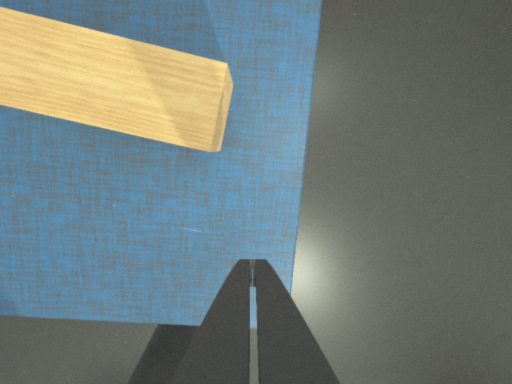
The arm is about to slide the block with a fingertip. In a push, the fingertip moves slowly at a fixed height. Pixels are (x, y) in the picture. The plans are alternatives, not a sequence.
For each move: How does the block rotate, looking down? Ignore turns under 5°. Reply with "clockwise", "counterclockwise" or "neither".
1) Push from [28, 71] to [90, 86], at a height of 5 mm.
neither
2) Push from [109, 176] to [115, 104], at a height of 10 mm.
clockwise
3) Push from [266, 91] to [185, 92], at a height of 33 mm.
neither
